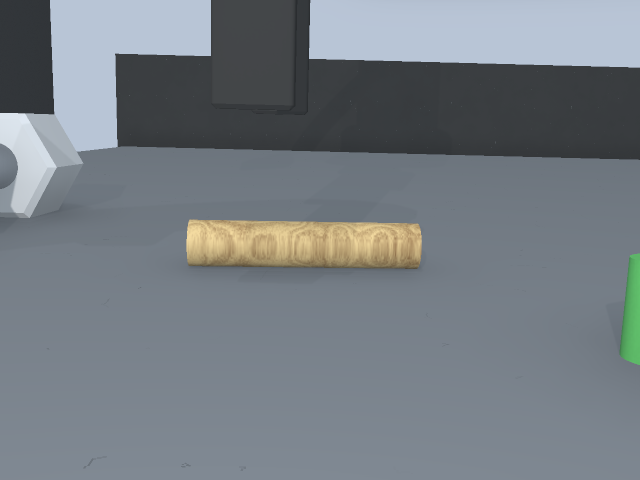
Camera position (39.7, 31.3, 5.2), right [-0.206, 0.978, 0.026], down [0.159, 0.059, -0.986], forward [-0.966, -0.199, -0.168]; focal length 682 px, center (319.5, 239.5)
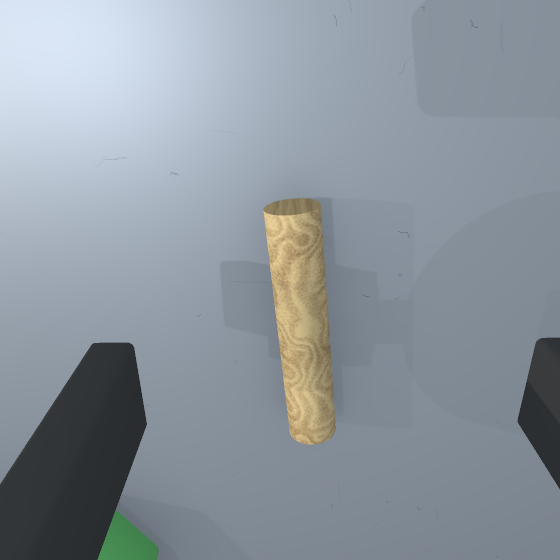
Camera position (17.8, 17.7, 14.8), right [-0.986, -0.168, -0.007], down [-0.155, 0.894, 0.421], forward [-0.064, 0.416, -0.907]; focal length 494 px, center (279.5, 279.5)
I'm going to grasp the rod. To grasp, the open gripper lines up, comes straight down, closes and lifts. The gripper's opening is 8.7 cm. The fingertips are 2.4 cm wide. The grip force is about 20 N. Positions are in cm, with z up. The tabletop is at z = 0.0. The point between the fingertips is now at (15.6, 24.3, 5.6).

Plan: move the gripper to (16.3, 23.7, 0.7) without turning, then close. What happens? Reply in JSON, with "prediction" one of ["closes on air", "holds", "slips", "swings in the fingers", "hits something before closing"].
{"prediction": "holds"}
